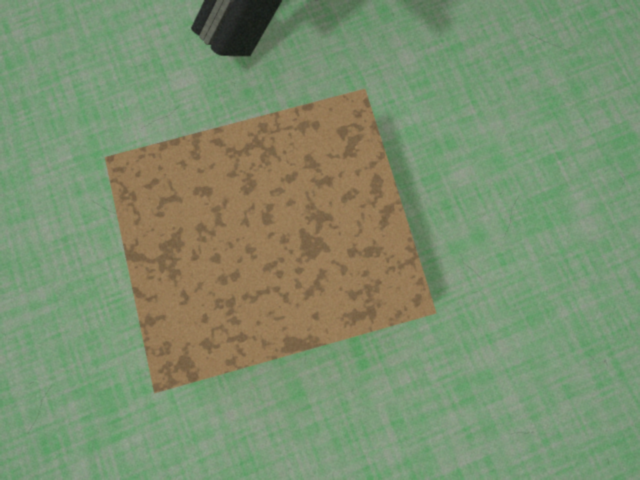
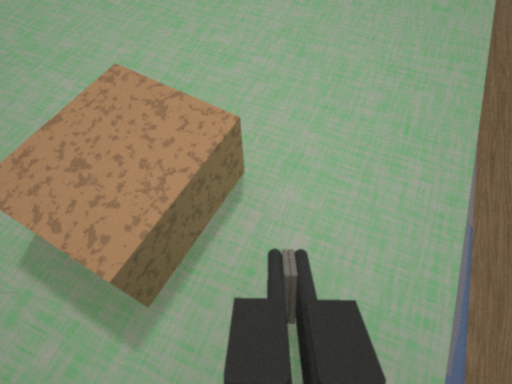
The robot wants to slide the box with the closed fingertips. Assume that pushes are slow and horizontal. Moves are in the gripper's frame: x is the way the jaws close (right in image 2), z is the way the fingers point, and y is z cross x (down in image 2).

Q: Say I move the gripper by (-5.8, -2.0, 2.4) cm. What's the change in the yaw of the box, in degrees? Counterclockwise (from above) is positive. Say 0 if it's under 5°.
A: 0
